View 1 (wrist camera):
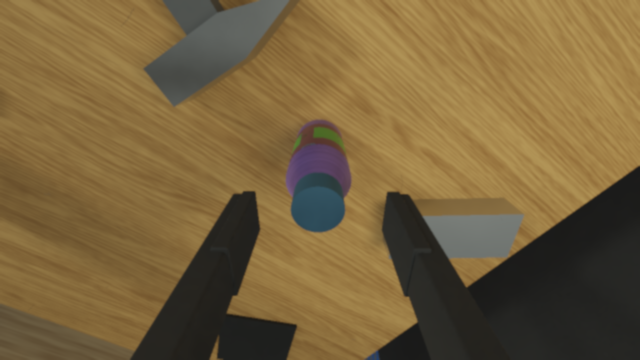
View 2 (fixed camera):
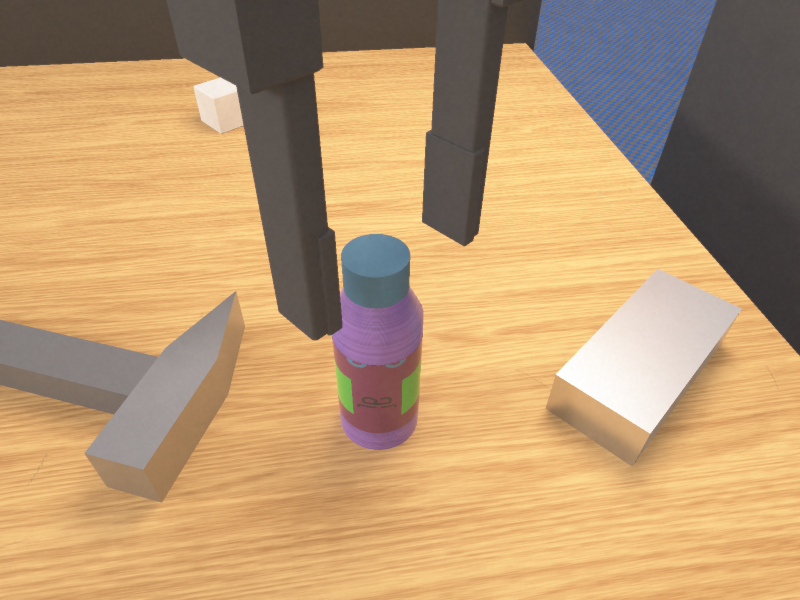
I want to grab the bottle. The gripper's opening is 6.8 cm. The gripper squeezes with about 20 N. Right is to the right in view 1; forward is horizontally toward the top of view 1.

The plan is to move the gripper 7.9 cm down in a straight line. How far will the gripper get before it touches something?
All the way
